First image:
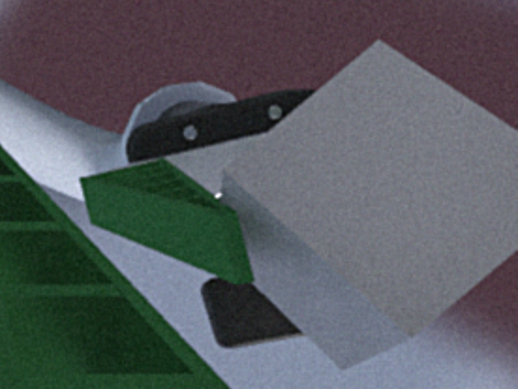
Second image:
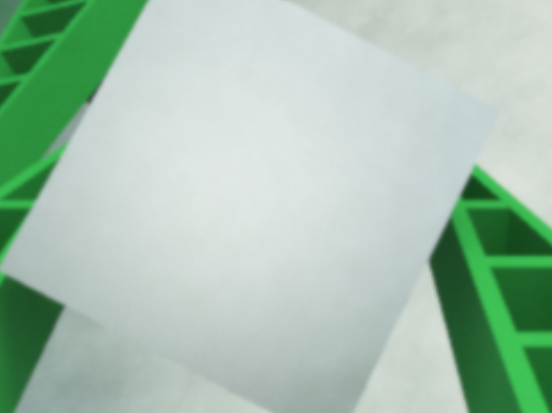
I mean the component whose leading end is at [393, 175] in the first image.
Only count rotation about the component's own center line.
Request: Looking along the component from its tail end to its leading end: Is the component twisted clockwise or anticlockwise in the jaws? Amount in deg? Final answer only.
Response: 27.3° clockwise
